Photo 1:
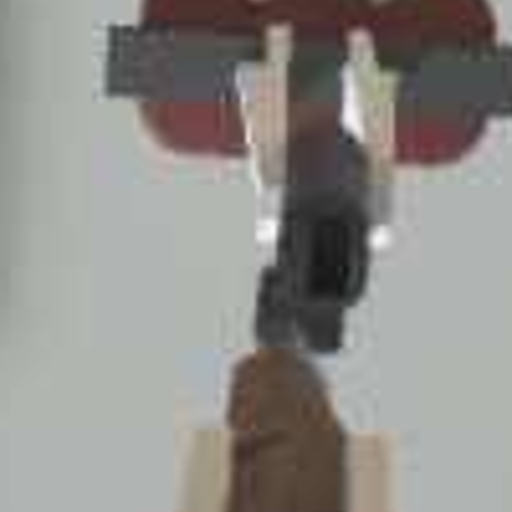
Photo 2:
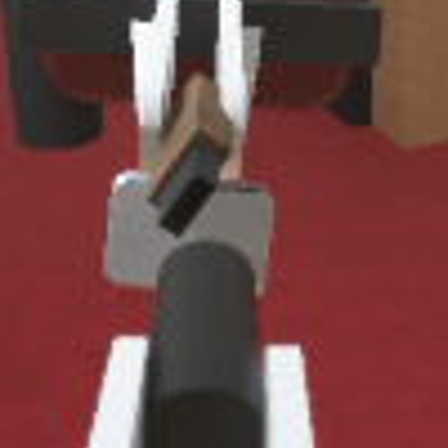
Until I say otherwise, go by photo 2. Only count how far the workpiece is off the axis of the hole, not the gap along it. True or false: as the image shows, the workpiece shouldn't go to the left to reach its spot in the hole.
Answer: True
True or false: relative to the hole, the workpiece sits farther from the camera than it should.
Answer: False
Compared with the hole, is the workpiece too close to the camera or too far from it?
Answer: Too close
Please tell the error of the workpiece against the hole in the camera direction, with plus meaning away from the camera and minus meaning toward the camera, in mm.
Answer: -6.9 mm
